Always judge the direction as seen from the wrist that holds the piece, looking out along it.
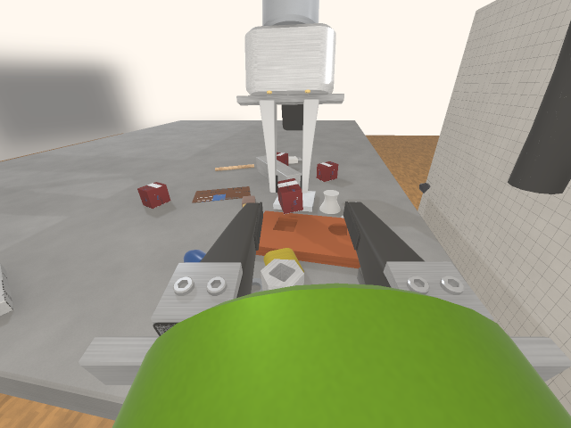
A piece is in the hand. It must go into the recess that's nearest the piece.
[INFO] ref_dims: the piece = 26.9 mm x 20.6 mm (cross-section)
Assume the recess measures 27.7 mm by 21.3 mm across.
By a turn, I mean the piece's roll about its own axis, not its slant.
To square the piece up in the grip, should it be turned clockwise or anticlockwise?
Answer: clockwise
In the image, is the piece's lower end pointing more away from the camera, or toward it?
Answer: away
